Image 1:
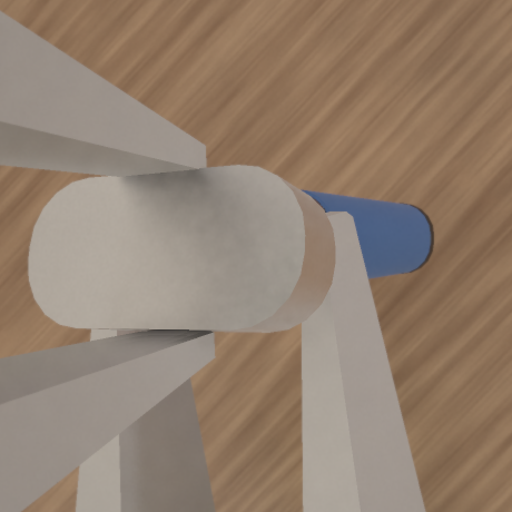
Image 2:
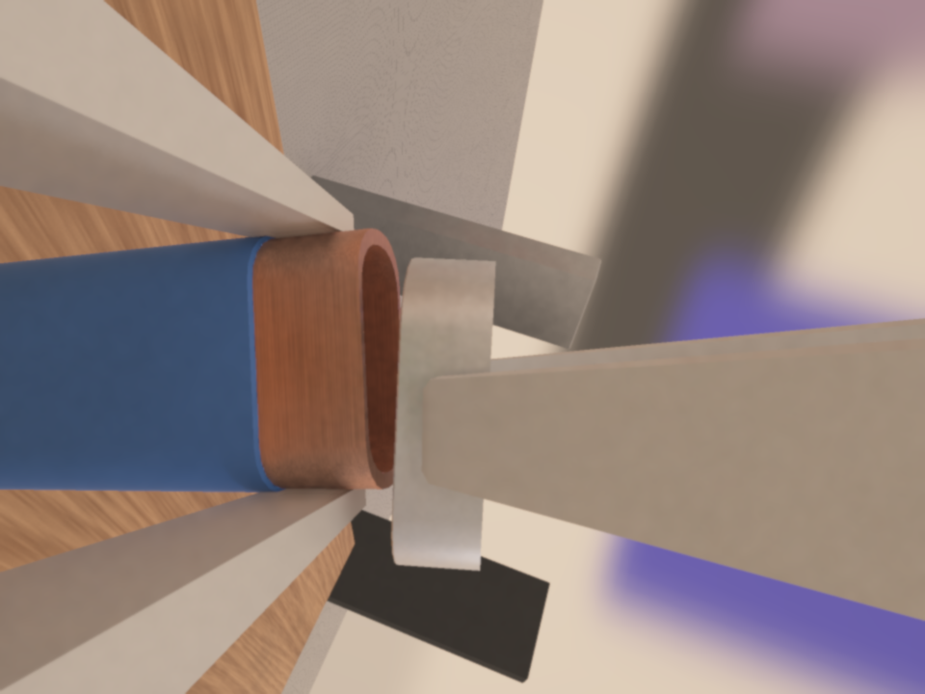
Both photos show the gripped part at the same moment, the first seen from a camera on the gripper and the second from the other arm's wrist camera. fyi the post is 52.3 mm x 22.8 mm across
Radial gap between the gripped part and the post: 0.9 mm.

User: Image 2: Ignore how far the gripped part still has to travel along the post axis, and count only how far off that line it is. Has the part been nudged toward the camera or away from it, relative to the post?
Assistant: Toward it

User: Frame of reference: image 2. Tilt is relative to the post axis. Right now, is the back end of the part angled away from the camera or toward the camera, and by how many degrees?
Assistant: Away from the camera, 10.3 degrees

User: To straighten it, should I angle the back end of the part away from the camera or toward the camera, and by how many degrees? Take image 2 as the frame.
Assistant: Toward the camera, 10.3 degrees

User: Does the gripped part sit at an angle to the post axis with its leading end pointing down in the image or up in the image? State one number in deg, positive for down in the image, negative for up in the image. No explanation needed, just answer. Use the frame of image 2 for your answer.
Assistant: -5.2

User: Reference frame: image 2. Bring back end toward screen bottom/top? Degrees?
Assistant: Toward screen top, 5.2°

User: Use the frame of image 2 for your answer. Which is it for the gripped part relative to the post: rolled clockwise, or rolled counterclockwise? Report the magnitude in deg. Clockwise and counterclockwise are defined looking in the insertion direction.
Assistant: Counterclockwise, 3.3°

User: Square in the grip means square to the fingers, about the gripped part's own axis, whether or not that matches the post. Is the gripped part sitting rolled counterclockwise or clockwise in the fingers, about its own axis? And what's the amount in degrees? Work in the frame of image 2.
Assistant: Clockwise, 0.6°
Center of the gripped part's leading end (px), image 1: (200,260)
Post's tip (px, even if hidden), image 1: (180,239)
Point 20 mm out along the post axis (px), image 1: (110,240)
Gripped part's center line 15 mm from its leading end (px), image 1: (156,249)
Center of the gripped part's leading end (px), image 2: (408,409)
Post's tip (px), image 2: (384,358)
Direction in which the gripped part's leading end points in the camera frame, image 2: [-1.00, -0.05, 0.05]
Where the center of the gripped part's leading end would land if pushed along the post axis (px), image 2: (379,410)
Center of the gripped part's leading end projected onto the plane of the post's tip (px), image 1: (218,259)

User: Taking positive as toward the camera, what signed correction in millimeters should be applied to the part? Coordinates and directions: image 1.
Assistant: -10.0 mm

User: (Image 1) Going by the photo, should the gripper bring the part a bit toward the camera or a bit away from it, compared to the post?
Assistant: A bit away from the camera, 10.0 mm.
